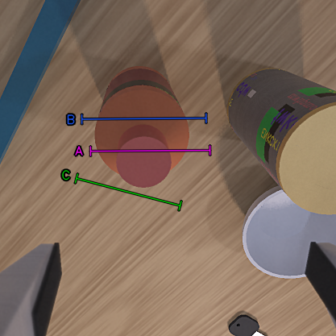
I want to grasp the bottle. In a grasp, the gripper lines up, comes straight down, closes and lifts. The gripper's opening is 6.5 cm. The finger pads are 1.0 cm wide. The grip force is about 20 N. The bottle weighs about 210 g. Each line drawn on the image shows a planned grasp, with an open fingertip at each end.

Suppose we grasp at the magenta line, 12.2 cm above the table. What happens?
It's held firmly, and lifts cleanly.
